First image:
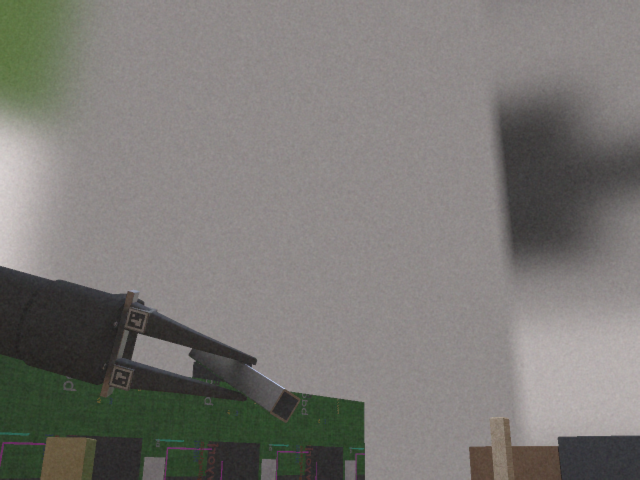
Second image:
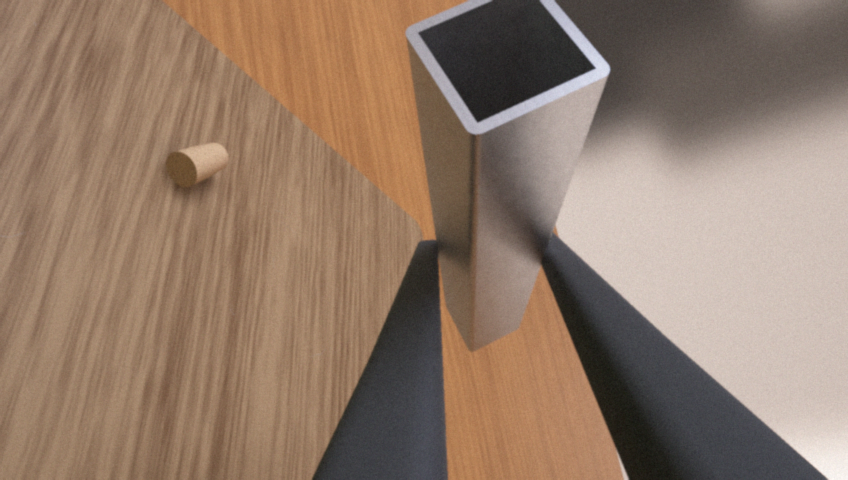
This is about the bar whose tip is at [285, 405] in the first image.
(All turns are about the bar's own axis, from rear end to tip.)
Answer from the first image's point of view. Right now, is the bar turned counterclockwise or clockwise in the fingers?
clockwise

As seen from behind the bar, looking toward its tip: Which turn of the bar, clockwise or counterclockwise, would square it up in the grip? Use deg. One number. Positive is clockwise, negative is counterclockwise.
22

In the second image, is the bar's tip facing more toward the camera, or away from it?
away

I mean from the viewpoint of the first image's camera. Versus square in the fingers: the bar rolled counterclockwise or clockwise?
clockwise
